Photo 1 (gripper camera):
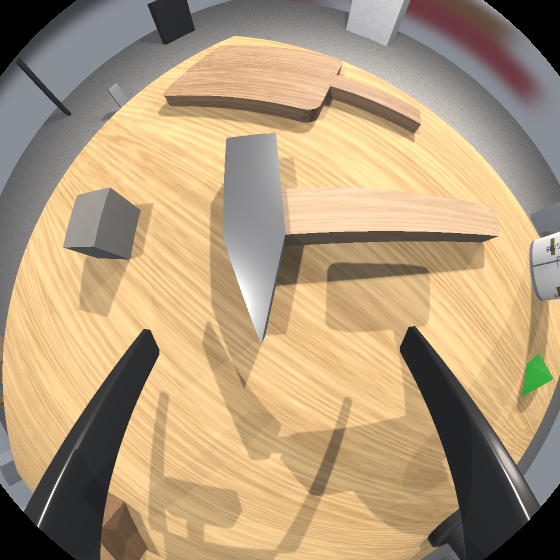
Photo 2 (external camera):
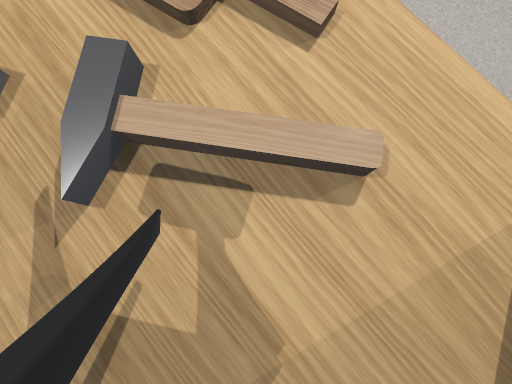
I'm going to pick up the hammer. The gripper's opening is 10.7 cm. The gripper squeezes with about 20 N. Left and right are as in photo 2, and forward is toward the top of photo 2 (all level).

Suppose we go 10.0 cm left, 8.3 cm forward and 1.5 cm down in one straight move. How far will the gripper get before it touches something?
About 6.2 cm
